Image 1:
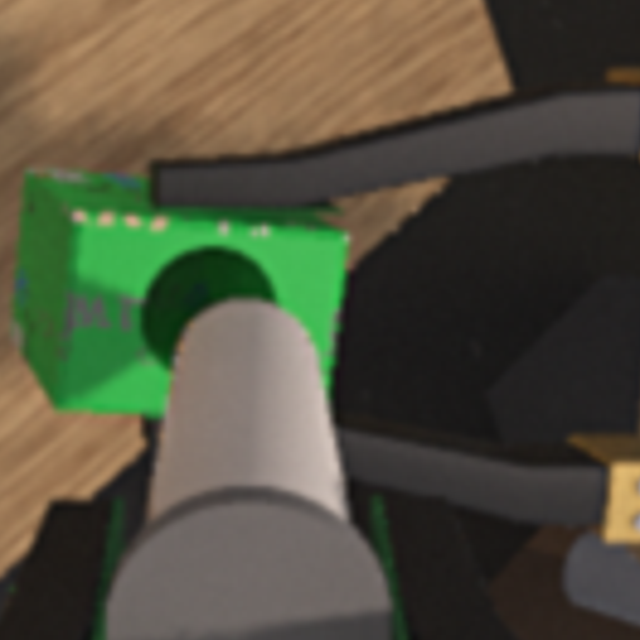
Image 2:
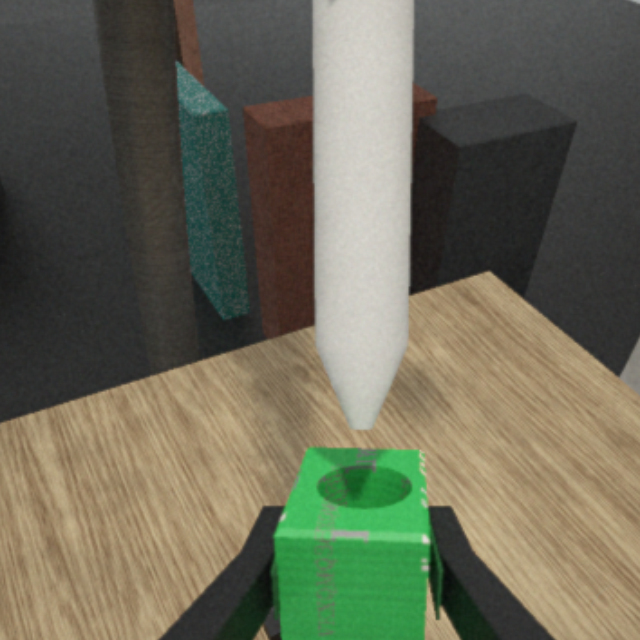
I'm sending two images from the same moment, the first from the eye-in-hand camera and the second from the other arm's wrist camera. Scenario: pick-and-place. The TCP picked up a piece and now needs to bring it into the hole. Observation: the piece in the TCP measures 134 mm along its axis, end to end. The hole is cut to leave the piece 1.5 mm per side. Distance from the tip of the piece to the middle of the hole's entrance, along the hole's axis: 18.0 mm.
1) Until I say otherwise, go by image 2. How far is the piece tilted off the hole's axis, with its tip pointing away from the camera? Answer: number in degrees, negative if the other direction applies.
-16

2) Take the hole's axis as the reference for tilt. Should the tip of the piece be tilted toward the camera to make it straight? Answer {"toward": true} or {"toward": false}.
{"toward": false}

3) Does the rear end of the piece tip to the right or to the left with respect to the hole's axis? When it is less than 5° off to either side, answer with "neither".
neither

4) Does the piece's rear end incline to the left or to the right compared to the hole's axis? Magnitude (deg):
0°

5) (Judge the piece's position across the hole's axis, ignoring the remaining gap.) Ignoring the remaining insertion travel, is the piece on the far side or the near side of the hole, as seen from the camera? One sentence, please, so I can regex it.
It is on the near side.

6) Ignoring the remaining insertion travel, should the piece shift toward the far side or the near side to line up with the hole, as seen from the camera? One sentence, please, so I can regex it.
It should shift toward the far side.

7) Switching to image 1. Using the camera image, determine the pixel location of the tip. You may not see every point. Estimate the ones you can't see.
(245, 341)

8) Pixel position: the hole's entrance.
(209, 315)

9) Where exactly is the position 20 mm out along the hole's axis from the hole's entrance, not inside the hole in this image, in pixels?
(237, 339)

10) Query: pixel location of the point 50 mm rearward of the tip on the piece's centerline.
(246, 415)

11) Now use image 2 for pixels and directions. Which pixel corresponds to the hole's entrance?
(364, 485)

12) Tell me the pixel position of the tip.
(361, 428)

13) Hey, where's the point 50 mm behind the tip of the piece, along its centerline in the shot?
(362, 230)

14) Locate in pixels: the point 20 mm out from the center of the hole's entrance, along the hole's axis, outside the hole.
(364, 418)

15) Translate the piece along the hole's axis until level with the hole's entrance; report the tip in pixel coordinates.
(361, 488)

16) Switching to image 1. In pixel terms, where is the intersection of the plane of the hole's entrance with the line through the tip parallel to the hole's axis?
(219, 319)
